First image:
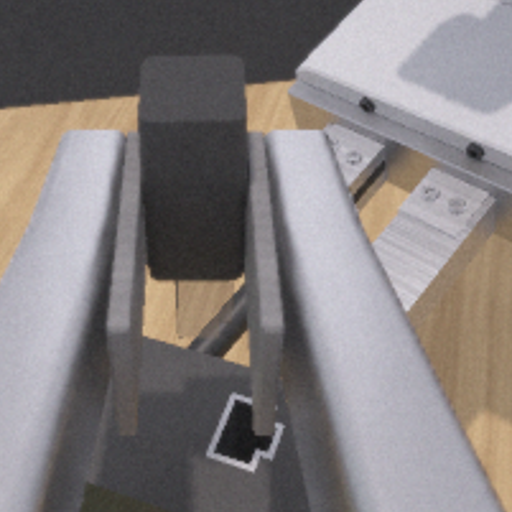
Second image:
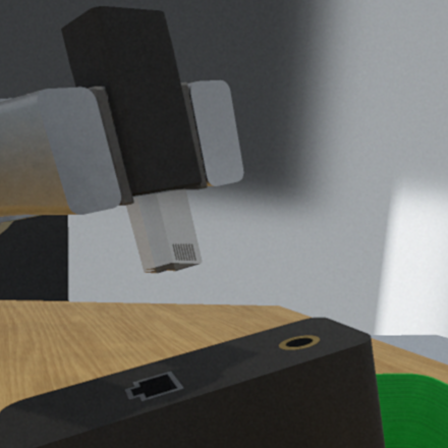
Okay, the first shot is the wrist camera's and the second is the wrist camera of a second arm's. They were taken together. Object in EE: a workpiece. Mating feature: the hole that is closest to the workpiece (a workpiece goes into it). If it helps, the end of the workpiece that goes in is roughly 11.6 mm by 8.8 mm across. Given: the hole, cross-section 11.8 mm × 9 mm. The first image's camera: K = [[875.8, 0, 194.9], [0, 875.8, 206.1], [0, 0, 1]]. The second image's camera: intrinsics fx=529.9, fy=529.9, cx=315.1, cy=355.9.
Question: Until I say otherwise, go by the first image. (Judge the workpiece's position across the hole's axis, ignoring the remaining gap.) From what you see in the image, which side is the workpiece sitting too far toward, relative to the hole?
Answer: The left
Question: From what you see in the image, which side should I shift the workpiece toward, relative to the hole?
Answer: The right
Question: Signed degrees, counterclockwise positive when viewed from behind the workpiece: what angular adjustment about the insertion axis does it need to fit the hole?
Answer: -21
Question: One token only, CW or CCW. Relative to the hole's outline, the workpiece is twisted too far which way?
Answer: CCW
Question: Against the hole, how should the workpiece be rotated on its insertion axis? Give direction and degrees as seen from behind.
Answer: Clockwise 21°
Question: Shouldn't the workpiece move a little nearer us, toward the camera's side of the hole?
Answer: Yes
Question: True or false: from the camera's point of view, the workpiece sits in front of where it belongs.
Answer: False
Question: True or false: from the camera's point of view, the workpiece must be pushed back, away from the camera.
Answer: False
